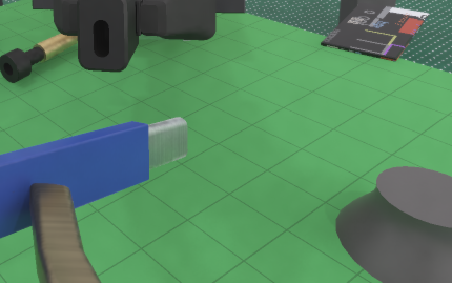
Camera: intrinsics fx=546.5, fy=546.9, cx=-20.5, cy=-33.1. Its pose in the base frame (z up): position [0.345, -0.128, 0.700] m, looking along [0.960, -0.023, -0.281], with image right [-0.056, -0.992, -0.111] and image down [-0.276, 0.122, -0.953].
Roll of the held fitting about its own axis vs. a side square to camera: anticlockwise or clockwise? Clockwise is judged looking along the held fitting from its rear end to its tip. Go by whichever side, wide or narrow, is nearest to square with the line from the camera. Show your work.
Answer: Across its tip, its midline runs from [180, 118] to [181, 155]
Square to the camera, that would run from [173, 118] to [188, 155]
So it's rolled about 26° clockwise
So: clockwise
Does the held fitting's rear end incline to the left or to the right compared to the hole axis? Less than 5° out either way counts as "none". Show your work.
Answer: Tip at [180, 136]
50 mm back along its center line: [66, 173]
If it were straight, that would be at [172, 228]
The difference has a component of 117.7 px to the left
At about 5.18 px/mm, that's 117.7 / 5.18 = 22.7 mm
Its rear end leans asin(22.7 / 50) = 27° that way, so its tip points to the right
So: left
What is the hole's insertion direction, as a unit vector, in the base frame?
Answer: [0.89, -0.40, -0.23]
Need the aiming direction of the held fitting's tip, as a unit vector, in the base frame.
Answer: [0.58, -0.75, -0.31]
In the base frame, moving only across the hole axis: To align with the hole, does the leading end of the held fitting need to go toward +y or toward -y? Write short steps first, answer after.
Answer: Move to the right ≈ -30.2 mm, along [-0.46, -0.83, -0.33]
Move away from the viewer ≈ -15.9 mm, along [-0.06, 0.40, -0.92]
y: -30.2 × -0.83 + -15.9 × 0.4 = 18.7 mm
So: +y
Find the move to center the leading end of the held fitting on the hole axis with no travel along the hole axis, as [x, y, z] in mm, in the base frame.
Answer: [14.8, 18.6, 24.5]
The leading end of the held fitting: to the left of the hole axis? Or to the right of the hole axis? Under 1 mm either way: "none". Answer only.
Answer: right
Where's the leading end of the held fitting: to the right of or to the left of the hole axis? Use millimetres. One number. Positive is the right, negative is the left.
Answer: 30.2
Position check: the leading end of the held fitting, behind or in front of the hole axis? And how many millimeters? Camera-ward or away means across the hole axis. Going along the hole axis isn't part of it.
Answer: 15.9 mm behind
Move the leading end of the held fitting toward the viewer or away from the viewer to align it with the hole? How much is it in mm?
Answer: 15.9 mm toward
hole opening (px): [101, 38]
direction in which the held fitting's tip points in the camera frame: [0.75, 0.04, 0.66]
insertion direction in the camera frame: [0.37, -0.07, 0.92]
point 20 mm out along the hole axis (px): [88, 52]
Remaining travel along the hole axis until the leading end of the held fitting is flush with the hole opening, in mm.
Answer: Hard to tell from nearly end-on: about 0 to 14 mm. A look from the side would settle it.
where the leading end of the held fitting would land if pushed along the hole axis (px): [181, 127]
